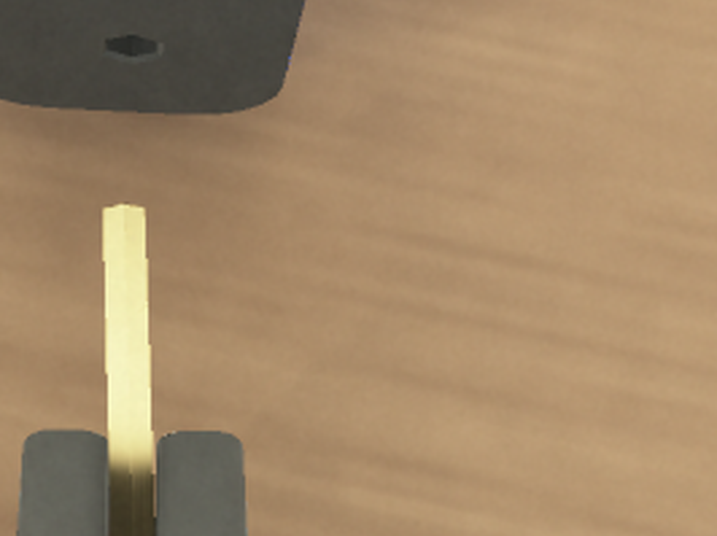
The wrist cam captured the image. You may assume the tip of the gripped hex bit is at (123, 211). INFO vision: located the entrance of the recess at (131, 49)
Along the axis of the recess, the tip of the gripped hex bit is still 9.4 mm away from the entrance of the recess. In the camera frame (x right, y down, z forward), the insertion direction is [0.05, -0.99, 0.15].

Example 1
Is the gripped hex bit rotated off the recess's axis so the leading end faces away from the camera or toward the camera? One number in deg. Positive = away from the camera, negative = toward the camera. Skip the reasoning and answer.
6
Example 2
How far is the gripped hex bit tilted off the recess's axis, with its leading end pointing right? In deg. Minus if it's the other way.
-4
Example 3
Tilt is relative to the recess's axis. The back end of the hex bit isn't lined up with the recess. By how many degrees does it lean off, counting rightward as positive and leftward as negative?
+4°
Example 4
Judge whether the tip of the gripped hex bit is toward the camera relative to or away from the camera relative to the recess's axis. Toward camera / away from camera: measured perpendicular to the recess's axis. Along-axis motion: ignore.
Away
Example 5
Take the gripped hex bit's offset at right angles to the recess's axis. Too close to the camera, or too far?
Too far.
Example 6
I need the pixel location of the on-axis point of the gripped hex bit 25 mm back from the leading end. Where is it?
(132, 514)
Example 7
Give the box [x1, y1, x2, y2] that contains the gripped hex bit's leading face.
[103, 201, 144, 220]
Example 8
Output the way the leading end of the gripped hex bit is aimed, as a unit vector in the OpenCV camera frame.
[-0.03, -0.97, 0.25]
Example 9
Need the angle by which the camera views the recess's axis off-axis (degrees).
67 degrees
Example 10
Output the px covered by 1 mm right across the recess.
13.4
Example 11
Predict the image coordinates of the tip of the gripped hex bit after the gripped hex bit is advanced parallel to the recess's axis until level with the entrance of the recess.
(130, 100)
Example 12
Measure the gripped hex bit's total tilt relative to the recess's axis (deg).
8 degrees
